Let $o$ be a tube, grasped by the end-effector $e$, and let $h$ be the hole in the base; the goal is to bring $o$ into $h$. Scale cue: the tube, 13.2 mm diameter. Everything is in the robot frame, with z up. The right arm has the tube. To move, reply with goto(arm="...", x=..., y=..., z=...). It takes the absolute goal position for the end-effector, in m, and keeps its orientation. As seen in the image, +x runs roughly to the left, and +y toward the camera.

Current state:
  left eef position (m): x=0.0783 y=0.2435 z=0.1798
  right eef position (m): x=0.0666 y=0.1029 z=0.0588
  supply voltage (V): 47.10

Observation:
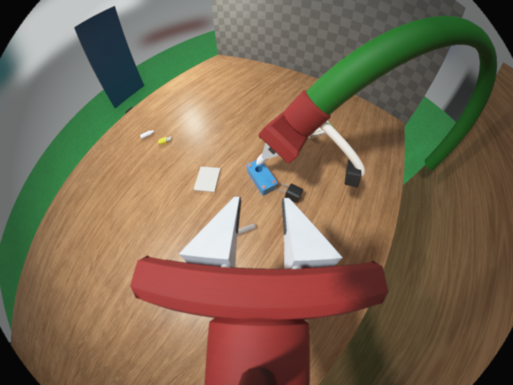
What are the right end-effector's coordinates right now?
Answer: x=0.0666 y=0.1029 z=0.0588
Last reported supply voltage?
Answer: 47.10 V
